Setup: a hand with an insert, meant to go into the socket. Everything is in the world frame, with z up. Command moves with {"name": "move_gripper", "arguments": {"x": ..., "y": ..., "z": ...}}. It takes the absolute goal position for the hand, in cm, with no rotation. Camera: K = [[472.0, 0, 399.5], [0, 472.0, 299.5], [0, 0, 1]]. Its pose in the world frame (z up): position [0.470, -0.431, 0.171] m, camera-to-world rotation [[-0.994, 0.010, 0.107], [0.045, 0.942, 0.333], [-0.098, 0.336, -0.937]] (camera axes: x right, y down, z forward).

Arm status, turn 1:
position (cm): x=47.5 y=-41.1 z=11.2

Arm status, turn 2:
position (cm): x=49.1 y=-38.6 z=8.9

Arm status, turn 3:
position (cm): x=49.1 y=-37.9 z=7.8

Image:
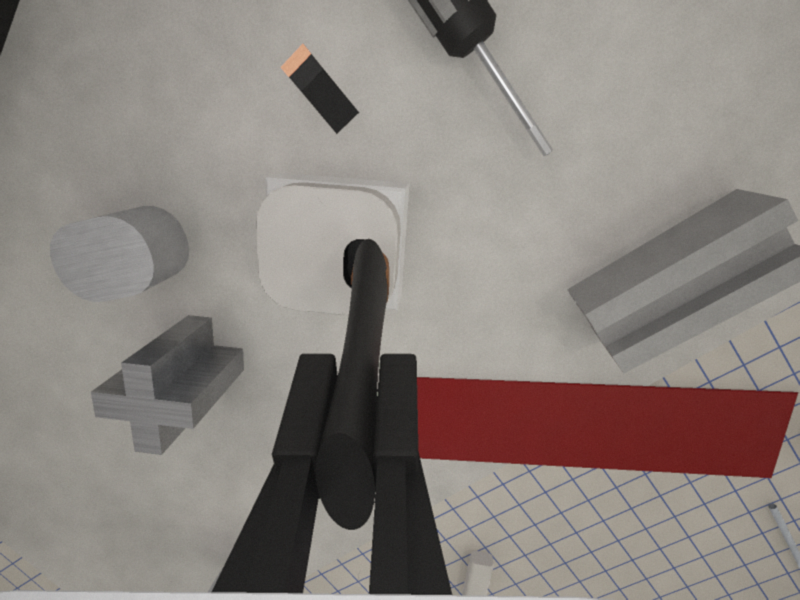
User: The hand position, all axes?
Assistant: x=49.1 y=-37.9 z=7.8
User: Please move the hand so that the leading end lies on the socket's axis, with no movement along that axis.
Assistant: {"name": "move_gripper", "arguments": {"x": 49.5, "y": -37.9, "z": 7.8}}
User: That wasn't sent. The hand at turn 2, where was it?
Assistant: x=49.1 y=-38.6 z=8.9
